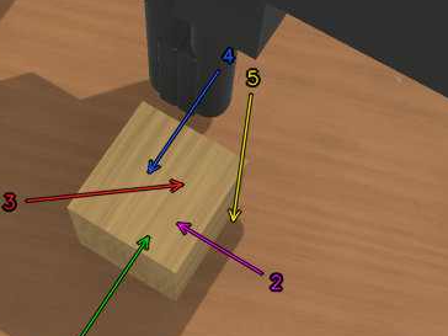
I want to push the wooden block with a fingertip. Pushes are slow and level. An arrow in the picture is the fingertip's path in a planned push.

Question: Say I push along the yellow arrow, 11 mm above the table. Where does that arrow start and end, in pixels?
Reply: From (251, 94) to (233, 220)

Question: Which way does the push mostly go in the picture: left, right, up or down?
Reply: down

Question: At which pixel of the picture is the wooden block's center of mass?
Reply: (159, 204)

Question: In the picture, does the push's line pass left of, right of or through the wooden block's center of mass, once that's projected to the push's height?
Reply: Right of it

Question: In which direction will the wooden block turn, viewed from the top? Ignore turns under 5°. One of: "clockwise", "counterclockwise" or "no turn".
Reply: clockwise
